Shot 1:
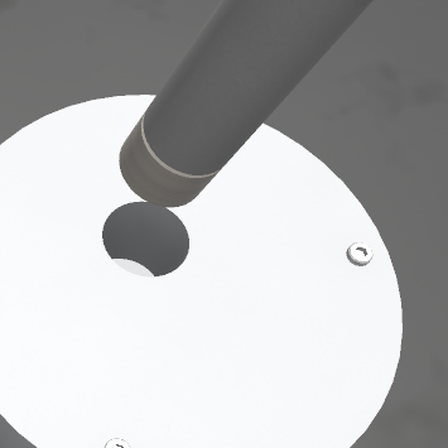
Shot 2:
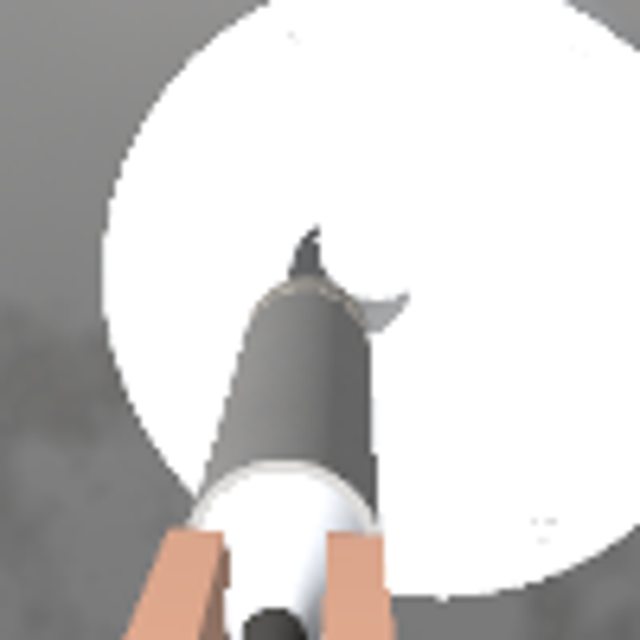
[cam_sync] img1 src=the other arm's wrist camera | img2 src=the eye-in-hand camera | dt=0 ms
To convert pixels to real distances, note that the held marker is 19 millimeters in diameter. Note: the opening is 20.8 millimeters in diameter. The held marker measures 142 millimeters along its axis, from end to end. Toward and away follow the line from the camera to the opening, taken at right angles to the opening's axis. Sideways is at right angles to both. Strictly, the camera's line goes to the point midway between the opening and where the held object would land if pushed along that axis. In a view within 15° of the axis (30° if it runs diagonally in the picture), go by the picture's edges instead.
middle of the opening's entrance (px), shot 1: [145, 238]
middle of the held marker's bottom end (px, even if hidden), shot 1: [159, 169]
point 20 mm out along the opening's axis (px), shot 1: [166, 190]
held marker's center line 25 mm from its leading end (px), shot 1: [213, 102]
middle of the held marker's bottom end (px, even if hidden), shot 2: [307, 336]
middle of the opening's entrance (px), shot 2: [350, 278]
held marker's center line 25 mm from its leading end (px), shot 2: [303, 370]
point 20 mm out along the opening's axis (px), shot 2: [329, 307]
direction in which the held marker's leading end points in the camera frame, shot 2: [-0.02, -0.21, 0.98]
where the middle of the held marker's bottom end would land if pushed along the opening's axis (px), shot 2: [338, 293]
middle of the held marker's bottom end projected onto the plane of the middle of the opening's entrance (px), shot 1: [131, 238]
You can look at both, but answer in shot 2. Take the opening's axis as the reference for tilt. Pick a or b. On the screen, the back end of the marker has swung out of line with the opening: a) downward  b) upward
b
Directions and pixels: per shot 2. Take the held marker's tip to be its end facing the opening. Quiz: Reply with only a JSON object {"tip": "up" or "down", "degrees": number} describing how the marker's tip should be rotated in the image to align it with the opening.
{"tip": "up", "degrees": 4.2}
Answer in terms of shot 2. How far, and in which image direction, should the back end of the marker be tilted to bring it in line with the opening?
9.3° to the left
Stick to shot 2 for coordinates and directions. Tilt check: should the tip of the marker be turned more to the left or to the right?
right
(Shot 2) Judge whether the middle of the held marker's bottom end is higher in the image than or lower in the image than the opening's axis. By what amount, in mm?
lower, 3 mm
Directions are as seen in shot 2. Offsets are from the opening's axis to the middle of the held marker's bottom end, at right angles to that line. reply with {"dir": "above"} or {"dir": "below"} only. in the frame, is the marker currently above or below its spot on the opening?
{"dir": "below"}
